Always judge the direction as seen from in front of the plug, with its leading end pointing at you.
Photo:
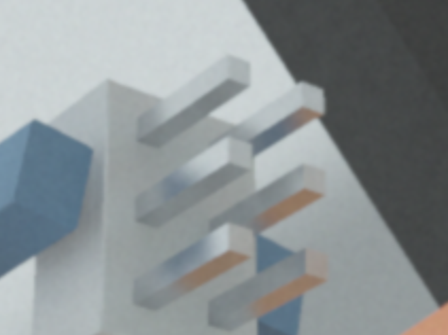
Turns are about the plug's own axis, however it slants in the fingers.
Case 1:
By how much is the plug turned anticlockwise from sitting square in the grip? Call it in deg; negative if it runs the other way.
10
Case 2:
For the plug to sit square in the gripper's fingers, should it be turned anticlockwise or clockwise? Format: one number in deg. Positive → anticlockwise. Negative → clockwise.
-10
